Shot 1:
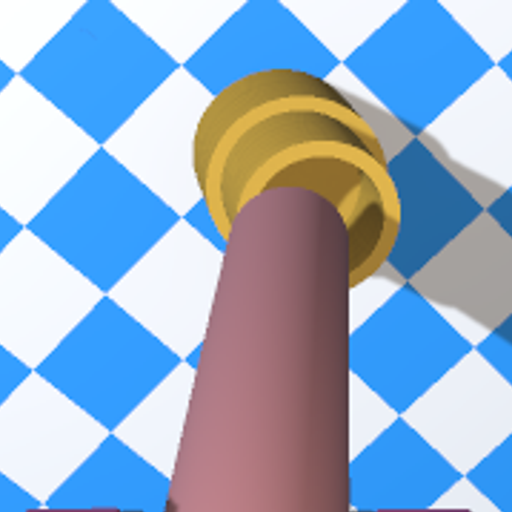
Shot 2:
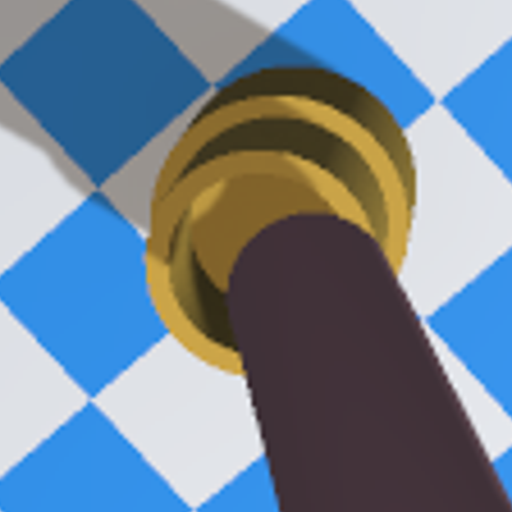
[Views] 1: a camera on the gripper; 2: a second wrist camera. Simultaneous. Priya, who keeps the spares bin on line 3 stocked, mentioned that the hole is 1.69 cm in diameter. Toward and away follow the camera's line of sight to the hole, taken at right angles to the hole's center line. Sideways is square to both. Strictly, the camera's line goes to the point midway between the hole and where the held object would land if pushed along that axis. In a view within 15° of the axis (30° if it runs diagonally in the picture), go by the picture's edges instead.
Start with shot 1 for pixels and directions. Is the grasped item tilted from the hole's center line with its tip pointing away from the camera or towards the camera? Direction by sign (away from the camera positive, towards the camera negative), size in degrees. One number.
6
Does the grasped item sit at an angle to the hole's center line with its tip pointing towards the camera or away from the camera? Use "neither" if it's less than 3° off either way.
Away
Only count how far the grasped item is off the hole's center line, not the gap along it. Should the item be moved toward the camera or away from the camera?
away from the camera
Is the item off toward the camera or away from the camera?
toward the camera
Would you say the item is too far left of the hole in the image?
Yes
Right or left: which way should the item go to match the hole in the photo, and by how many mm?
Right, 4.6 mm
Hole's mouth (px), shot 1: [318, 220]
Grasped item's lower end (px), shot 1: [288, 243]
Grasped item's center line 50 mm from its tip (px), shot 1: [269, 406]
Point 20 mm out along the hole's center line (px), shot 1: [349, 271]
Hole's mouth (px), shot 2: [261, 265]
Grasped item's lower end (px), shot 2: [310, 294]
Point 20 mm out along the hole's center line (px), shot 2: [235, 324]
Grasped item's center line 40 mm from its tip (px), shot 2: [371, 453]
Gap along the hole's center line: 8.9 mm
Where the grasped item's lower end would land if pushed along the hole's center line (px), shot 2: [319, 269]
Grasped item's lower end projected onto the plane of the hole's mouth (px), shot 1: [277, 222]
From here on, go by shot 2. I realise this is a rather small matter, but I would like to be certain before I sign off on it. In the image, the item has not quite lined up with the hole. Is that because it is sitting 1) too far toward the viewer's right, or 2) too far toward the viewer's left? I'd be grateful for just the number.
1
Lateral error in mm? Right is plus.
5.2 mm
